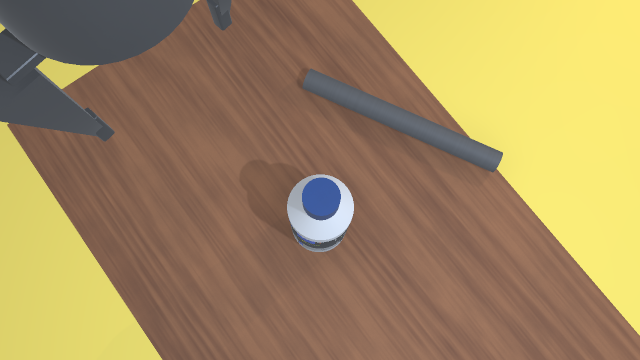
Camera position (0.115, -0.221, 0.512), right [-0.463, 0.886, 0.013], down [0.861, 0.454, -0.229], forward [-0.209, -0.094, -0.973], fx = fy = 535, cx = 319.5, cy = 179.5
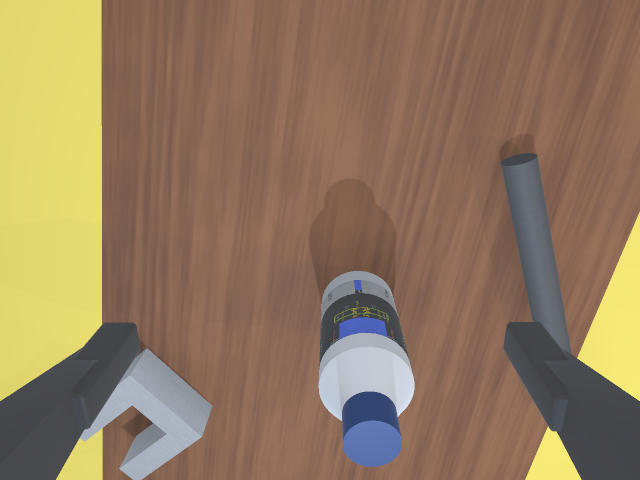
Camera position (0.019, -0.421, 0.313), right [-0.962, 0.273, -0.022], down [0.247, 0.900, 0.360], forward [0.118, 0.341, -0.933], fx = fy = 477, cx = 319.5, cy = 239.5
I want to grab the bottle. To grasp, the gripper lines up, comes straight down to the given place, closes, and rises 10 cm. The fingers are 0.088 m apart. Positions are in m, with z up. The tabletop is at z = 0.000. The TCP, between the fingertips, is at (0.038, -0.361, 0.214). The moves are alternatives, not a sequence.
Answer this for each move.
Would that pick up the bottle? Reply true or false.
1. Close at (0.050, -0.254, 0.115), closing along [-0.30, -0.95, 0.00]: true
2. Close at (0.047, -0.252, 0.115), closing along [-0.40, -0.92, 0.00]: true
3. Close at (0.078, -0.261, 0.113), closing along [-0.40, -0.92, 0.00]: false
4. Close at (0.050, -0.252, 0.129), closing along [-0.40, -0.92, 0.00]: true
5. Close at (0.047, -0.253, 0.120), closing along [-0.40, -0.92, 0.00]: true
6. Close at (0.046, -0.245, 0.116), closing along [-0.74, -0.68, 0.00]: true
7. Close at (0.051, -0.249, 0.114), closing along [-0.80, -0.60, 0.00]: true
